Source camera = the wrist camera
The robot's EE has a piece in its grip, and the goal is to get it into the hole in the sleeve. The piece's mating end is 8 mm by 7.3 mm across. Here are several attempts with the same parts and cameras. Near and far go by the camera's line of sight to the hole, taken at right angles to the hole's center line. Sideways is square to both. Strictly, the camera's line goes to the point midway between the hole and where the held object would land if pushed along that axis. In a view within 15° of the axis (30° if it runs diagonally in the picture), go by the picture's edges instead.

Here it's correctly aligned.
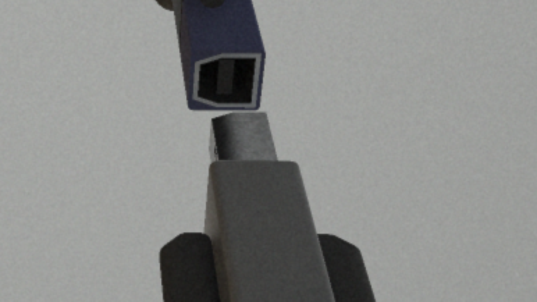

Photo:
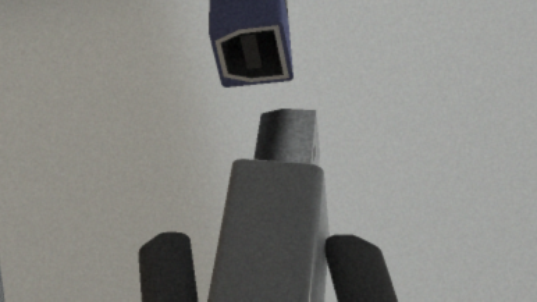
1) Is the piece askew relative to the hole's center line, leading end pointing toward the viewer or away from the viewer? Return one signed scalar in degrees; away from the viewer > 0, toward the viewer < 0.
-1.5
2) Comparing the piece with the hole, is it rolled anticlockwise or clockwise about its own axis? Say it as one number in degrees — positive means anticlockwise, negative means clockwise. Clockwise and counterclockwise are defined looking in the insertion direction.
-4.3
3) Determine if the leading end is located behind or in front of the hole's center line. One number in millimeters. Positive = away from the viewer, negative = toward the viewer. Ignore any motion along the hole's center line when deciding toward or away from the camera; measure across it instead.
1.3
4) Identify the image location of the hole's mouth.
(251, 55)

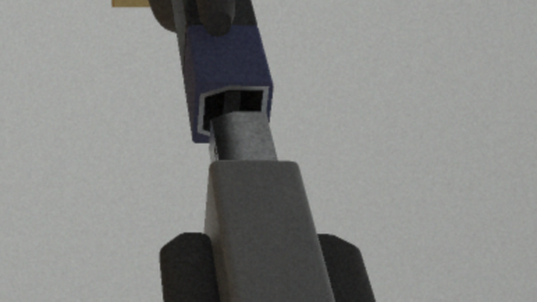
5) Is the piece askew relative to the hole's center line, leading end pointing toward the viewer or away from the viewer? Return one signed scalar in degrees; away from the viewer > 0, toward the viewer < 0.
0.0
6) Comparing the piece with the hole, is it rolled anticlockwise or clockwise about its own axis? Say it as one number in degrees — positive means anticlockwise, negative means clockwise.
0.0
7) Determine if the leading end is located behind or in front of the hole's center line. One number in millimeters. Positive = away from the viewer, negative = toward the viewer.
-0.1
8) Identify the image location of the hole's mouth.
(232, 113)

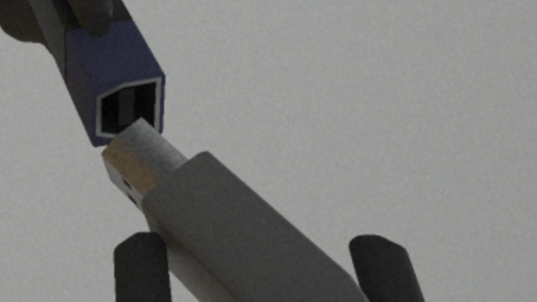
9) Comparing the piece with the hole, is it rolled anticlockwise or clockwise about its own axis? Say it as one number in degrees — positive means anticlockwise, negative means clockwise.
16.1
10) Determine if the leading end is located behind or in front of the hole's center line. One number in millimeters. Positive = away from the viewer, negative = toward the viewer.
1.0
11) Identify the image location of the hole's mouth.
(128, 110)

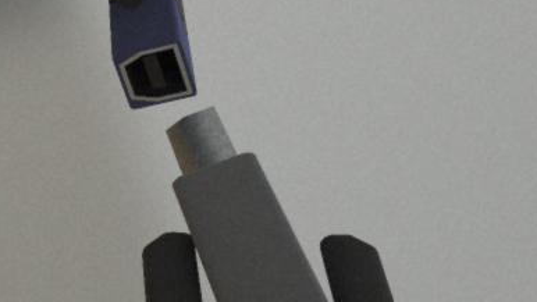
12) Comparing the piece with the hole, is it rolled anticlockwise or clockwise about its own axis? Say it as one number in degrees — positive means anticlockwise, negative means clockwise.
0.5
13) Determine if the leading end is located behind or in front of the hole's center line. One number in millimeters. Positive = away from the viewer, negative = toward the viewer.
-2.1
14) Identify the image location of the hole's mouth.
(154, 75)

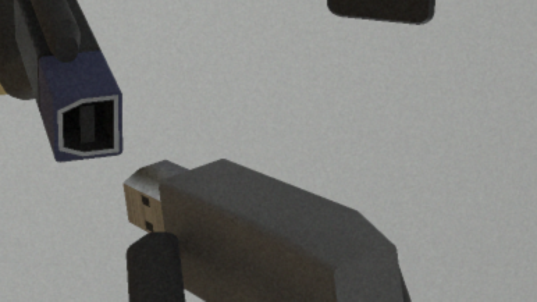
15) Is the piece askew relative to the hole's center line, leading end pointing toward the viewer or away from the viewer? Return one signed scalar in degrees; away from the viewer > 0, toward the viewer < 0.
9.6
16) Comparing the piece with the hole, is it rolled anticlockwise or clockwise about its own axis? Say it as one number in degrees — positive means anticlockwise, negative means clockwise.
1.8
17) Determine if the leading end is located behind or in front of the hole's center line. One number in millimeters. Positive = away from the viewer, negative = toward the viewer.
2.8
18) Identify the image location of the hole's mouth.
(88, 127)

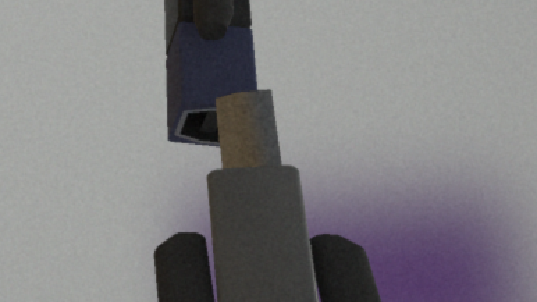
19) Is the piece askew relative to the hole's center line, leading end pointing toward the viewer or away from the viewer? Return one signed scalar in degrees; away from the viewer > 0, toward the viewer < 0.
-0.7
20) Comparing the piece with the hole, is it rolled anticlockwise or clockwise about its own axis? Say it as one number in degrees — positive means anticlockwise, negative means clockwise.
16.9
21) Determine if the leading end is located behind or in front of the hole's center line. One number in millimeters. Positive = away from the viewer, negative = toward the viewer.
-6.0
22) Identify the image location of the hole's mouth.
(212, 126)

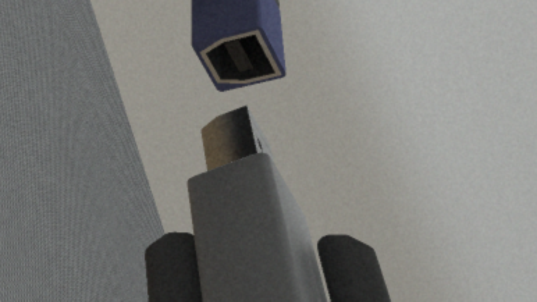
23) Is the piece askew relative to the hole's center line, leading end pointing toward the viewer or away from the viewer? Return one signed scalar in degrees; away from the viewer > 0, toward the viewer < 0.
8.5
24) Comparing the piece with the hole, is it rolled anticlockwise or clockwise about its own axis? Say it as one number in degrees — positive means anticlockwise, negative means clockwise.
2.3
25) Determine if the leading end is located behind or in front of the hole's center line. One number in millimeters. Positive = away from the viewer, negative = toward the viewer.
0.9
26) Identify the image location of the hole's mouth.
(239, 60)
